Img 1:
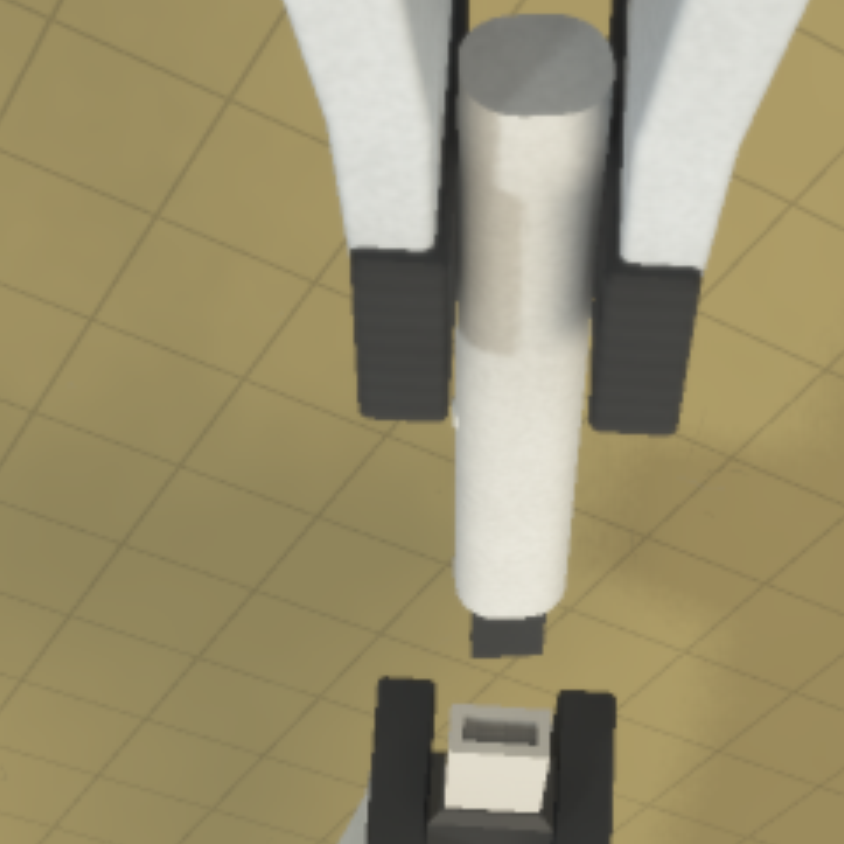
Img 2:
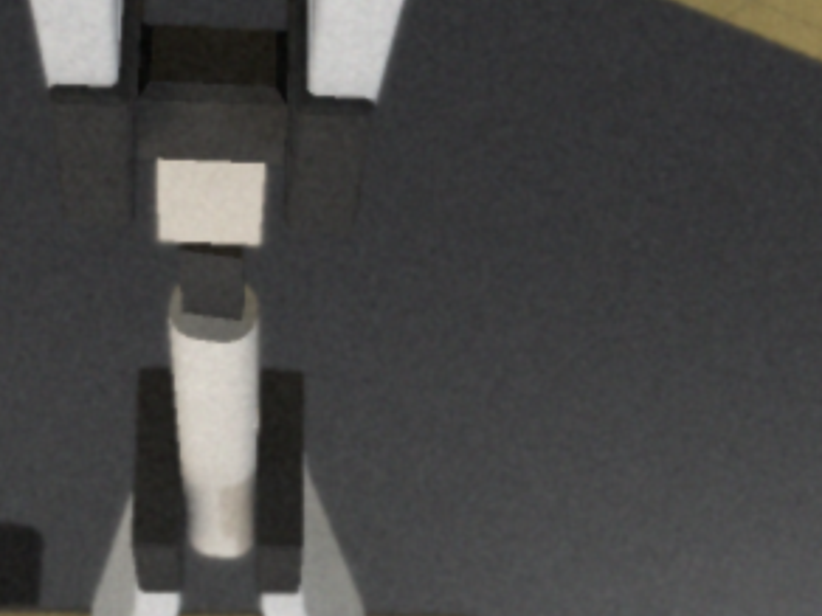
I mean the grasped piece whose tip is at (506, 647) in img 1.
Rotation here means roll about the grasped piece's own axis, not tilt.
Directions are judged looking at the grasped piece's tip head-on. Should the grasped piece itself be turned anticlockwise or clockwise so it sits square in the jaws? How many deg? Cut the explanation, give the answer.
Anticlockwise, 7°
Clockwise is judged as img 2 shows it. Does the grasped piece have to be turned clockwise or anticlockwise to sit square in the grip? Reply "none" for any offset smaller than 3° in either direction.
Anticlockwise
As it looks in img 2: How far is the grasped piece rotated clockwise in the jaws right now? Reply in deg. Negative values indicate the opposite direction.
7
